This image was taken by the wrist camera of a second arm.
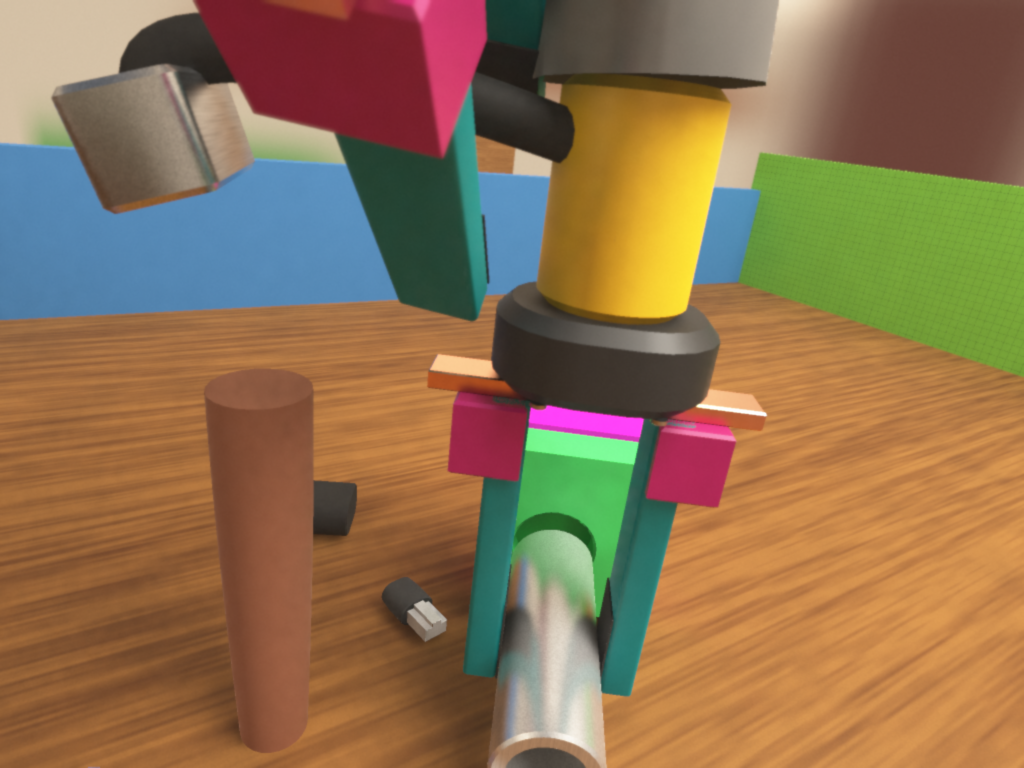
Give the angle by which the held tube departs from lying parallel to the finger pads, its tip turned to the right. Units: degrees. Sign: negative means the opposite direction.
0
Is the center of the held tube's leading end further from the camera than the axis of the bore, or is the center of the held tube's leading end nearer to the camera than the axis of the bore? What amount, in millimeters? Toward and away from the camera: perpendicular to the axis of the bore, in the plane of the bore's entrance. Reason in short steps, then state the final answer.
Tip at [551, 563], bore at [552, 549]
Gap along the axis ≈ 6.9 mm
Pushed straight in, it lands at [551, 554]
Its miss has a component of 5.2 px further from the camera
Scale that way ≈ 1.83 px/mm
Offset = 5.2 / 1.83 = 2.8 mm
Answer: 2.8 mm further
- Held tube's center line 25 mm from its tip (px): [550, 602]
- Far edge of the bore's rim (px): [552, 581]
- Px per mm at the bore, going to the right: 2.2
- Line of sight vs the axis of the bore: 36°
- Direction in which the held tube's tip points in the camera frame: [0.07, -0.38, 0.92]
